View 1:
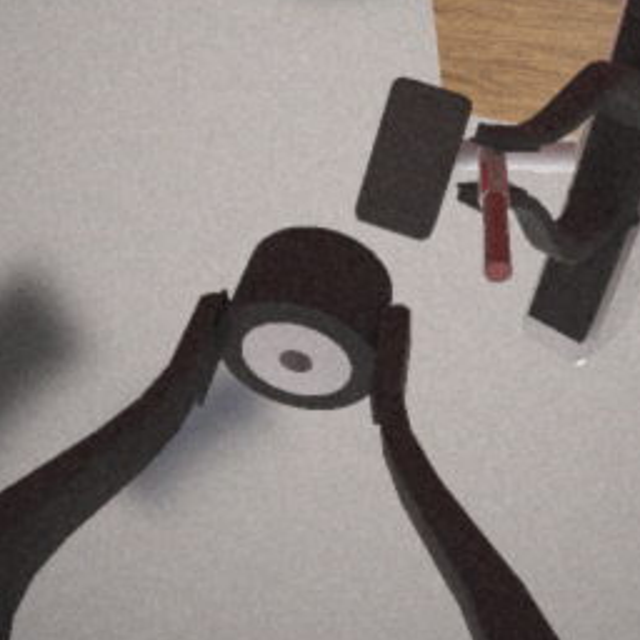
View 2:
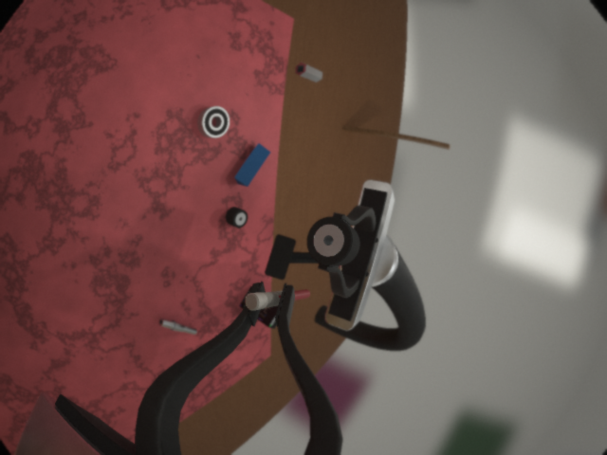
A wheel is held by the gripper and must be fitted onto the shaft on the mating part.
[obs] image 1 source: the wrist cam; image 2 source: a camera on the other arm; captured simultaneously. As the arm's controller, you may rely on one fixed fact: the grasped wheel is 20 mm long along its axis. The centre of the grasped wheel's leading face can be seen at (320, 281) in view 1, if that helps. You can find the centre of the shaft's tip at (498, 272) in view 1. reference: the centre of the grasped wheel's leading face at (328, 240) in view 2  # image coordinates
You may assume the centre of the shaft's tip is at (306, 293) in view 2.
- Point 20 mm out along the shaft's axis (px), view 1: (501, 357)
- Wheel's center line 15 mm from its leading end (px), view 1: (302, 340)
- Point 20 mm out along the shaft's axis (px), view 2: (319, 291)
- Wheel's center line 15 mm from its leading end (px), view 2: (336, 243)
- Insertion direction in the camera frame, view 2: [-0.42, -0.16, -0.90]
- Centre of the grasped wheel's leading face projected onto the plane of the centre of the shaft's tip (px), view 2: (328, 240)
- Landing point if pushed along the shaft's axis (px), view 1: (320, 280)
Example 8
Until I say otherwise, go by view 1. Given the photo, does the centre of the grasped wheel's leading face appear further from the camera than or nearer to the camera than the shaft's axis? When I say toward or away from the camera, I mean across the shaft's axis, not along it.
Further
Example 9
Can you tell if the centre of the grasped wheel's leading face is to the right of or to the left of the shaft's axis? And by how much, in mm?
Left, 32.1 mm
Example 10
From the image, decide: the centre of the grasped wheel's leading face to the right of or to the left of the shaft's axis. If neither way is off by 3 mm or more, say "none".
Left
